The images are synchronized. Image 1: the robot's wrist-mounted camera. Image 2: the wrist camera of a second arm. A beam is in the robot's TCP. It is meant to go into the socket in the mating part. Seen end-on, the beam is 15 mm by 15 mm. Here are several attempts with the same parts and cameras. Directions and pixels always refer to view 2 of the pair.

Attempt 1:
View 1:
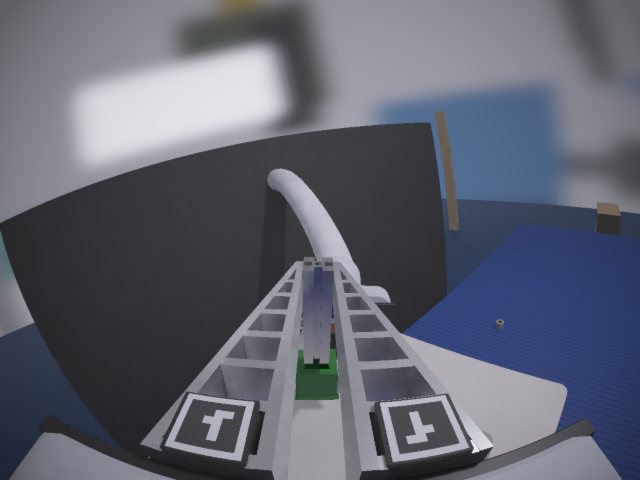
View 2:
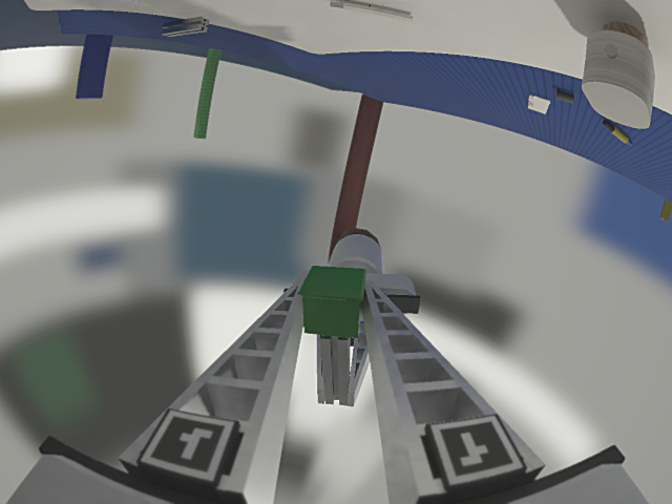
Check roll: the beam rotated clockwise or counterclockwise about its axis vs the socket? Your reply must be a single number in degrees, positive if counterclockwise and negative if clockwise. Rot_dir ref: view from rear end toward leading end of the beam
-1

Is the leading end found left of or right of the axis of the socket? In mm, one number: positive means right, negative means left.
0.4
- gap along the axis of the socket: 9.8 mm

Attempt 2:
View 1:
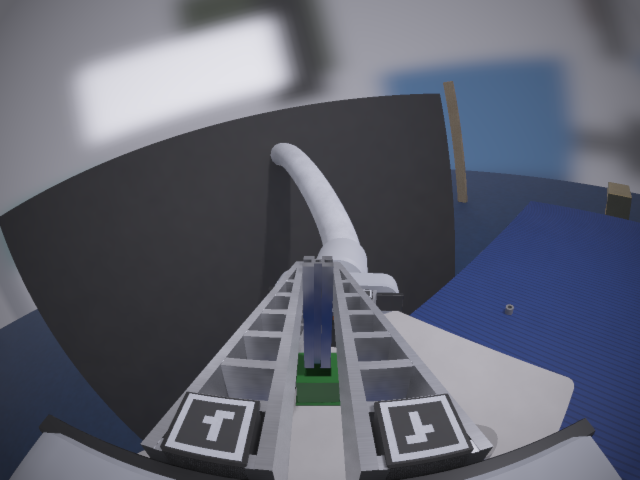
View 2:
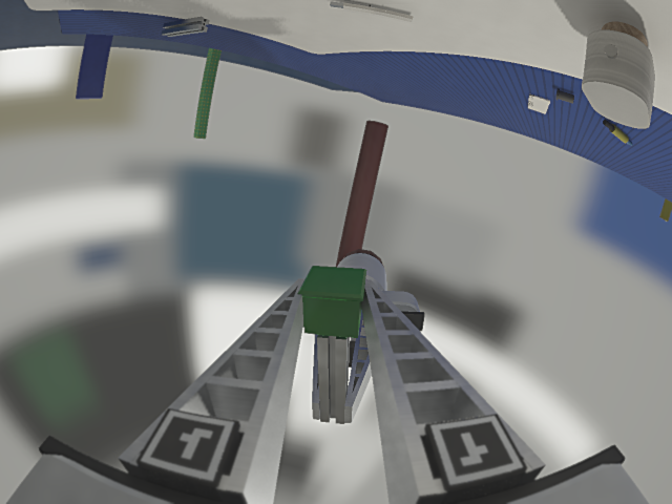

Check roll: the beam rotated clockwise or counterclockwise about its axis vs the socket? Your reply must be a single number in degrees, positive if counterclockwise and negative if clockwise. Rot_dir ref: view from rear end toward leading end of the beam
0

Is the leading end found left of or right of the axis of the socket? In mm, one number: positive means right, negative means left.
-0.4
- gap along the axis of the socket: 6.4 mm
